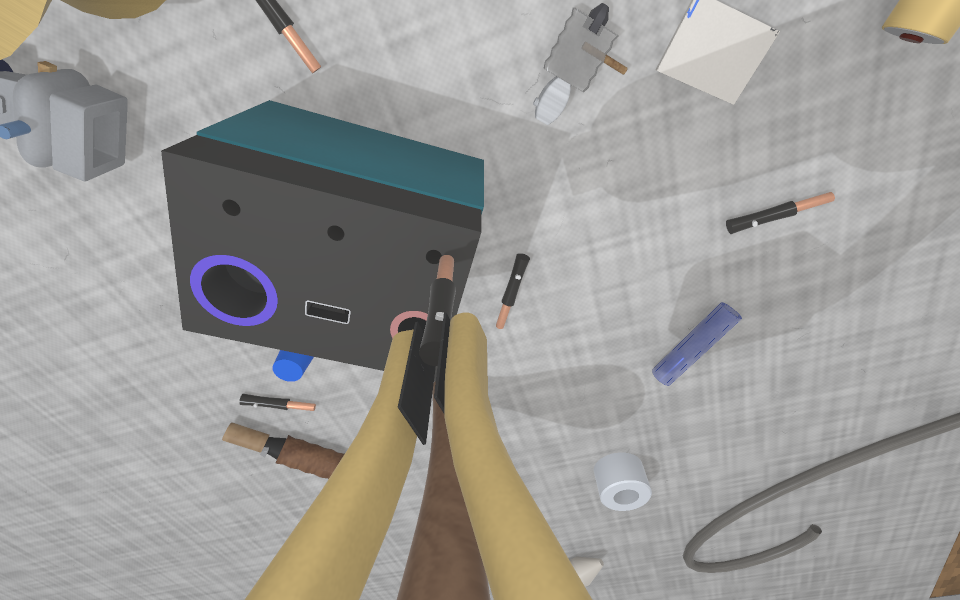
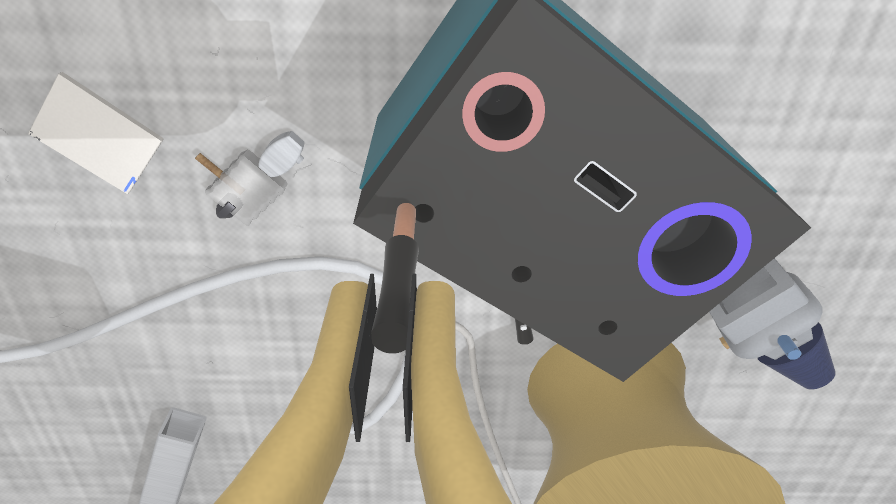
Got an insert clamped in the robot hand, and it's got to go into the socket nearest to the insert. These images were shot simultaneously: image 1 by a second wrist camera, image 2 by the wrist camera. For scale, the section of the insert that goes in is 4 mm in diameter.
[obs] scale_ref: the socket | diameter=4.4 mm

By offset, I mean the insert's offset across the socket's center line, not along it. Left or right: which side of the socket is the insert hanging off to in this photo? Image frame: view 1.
right
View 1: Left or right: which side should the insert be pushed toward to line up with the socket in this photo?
left
